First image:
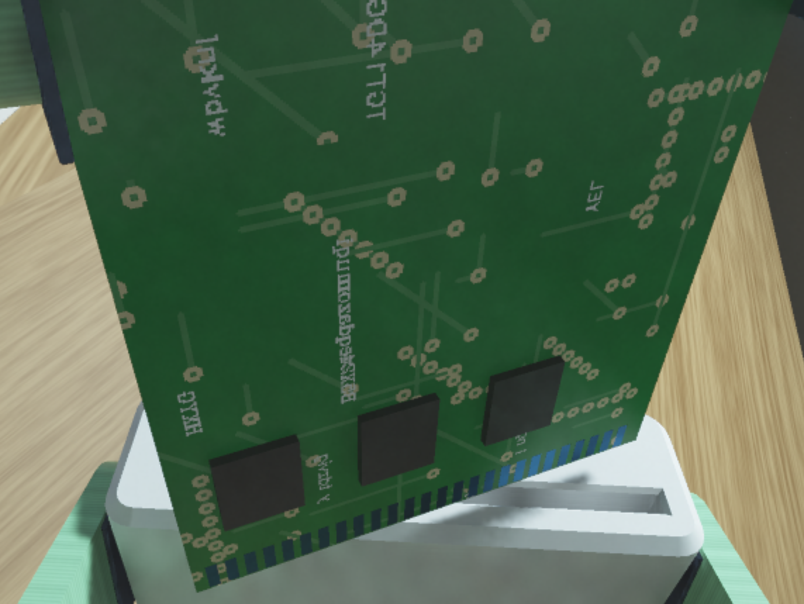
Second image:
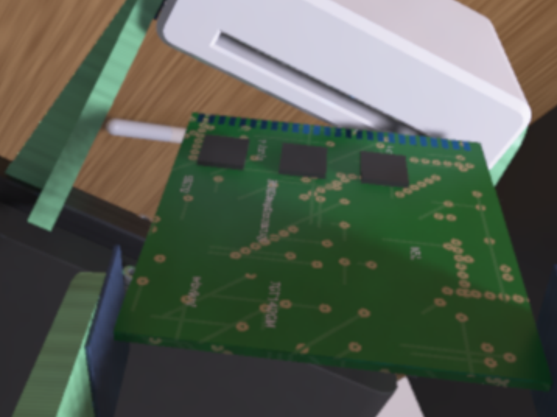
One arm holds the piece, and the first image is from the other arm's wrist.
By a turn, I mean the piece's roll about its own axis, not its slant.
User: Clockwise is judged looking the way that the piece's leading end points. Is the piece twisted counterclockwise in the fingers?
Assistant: no
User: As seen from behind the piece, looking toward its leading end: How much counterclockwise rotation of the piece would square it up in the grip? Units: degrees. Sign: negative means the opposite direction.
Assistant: 2.7
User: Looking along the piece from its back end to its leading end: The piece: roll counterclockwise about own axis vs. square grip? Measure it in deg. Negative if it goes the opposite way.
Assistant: -2.7
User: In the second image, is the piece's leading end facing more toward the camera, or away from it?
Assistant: away
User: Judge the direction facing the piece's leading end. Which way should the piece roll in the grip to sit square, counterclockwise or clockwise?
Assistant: clockwise
